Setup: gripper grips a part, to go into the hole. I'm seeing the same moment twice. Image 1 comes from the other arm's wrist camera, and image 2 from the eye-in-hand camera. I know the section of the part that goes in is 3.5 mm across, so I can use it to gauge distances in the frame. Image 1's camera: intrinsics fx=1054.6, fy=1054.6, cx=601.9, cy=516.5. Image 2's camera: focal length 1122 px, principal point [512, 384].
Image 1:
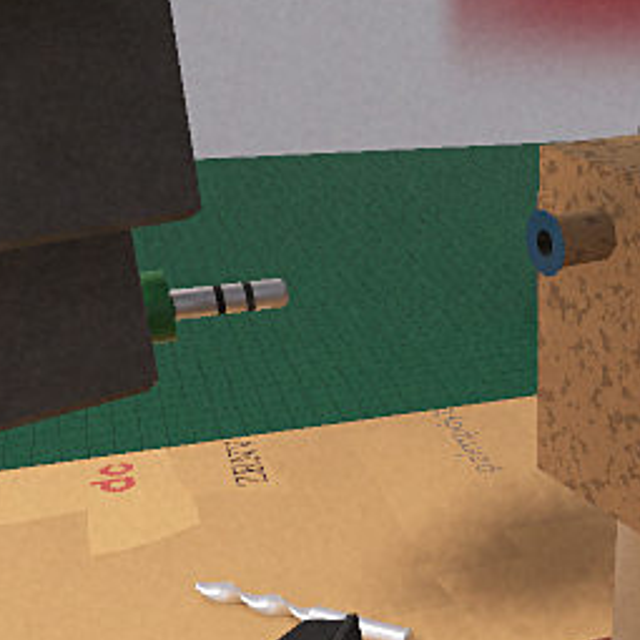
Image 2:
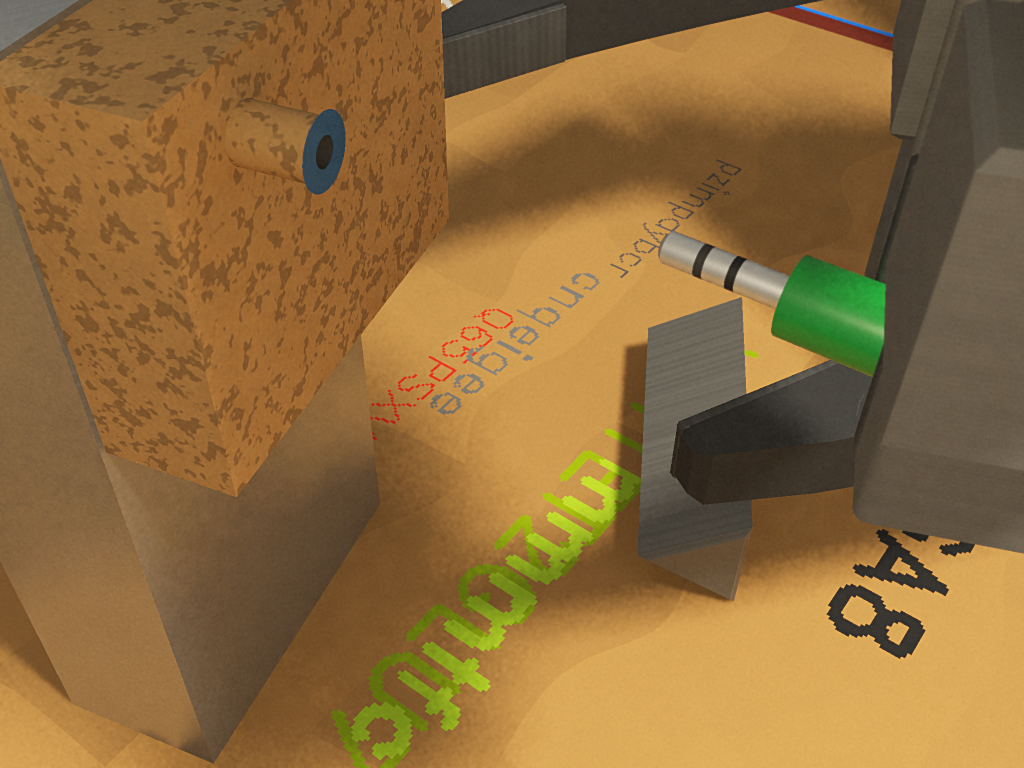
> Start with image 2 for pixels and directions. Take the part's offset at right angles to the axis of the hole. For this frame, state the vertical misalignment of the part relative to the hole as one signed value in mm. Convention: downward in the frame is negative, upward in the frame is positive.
-1.0 mm

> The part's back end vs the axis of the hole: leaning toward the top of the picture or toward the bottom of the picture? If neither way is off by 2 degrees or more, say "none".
Down

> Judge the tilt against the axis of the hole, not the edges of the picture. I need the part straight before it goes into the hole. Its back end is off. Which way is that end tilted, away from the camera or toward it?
Toward the camera.

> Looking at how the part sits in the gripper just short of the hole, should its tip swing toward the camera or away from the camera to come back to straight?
Its tip should swing 9° toward the camera.

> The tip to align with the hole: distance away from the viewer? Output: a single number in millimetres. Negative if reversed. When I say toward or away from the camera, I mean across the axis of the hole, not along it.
0.5
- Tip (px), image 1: [286, 291]
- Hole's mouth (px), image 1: [544, 243]
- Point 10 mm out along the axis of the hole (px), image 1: [487, 253]
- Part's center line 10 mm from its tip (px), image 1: [203, 301]
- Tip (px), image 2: [663, 245]
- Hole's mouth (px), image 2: [324, 152]
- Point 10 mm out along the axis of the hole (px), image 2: [405, 171]
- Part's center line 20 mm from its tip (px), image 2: [849, 319]
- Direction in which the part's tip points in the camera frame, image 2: [-0.83, -0.40, 0.39]
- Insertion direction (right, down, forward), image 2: [-0.93, -0.27, 0.27]
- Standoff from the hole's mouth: 39.7 mm
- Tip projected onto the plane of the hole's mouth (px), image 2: [320, 161]
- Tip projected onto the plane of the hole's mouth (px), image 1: [540, 245]
